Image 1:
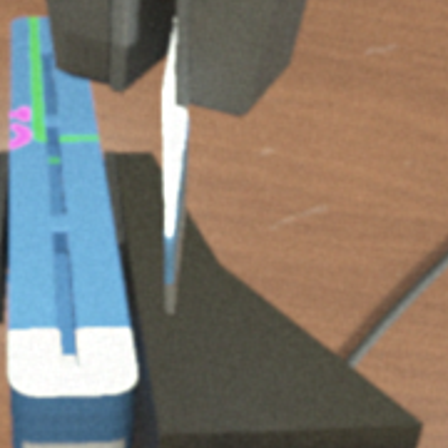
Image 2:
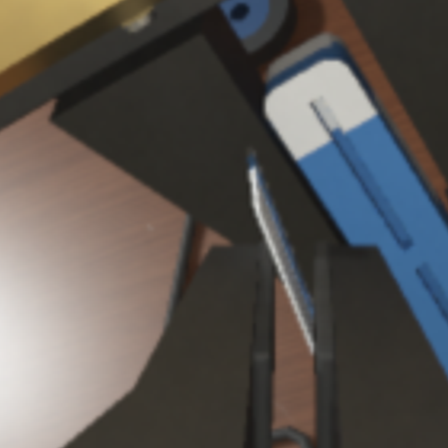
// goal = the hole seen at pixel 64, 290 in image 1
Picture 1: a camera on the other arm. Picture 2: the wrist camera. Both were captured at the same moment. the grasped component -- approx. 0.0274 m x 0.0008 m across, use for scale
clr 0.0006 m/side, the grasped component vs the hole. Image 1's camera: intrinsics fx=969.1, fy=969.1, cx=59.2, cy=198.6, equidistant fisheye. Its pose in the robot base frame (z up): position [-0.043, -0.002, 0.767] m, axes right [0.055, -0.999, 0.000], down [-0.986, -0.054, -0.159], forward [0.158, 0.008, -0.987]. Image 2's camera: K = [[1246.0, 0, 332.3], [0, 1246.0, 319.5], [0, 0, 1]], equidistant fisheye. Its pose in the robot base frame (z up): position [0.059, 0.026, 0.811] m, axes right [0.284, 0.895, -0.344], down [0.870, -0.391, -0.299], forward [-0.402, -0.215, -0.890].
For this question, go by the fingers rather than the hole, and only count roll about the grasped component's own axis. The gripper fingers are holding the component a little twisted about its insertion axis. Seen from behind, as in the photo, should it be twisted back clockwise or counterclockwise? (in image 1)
Clockwise

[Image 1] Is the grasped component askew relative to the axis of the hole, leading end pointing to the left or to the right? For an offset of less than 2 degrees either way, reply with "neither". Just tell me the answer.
right

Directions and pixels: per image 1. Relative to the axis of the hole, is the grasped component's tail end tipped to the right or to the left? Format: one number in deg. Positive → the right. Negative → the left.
-4

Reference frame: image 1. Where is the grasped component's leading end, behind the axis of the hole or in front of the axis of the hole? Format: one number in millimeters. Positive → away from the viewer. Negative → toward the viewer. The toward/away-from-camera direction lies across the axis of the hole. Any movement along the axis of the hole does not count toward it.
-0.5

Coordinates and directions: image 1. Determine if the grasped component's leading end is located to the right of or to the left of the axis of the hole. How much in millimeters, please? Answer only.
right, 13.5 mm

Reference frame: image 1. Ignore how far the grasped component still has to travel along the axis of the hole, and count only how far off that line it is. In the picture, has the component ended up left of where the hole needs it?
No

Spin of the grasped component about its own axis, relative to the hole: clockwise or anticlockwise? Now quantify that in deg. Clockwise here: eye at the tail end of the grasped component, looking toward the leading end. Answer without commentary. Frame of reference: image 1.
clockwise, 12 degrees

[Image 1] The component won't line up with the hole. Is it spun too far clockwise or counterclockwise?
It's spun 12° too far clockwise.

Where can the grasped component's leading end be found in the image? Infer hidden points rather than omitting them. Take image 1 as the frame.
(178, 243)

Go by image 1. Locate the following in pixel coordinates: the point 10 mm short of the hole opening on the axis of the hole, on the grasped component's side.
(65, 222)

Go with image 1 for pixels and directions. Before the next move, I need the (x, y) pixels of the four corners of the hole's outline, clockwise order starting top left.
(52, 229), (67, 229), (79, 365), (61, 365)

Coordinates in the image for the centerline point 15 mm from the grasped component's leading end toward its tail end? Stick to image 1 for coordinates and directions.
(177, 130)

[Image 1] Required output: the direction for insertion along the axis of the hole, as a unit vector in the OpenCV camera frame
[0.00, 0.86, 0.51]

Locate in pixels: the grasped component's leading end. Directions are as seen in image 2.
(281, 229)

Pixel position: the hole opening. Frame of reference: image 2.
(363, 177)

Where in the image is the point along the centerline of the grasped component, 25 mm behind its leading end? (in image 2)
(293, 298)

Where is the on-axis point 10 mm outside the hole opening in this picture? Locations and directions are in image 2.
(367, 201)

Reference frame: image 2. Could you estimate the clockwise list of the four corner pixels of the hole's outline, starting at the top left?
(309, 104), (320, 98), (414, 246), (403, 252)

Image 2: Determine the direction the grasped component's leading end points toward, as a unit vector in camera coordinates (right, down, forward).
[-0.10, -0.43, 0.90]

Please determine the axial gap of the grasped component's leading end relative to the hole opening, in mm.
8.1 mm

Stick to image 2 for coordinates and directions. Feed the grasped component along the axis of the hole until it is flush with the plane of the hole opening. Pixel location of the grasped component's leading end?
(281, 208)

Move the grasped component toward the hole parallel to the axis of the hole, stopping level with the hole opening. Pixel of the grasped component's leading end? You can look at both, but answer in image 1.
(173, 298)

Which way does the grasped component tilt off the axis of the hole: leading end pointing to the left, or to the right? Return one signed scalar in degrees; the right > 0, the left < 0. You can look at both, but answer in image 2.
-4

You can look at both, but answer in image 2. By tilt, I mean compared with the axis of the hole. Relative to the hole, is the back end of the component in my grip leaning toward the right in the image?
Yes
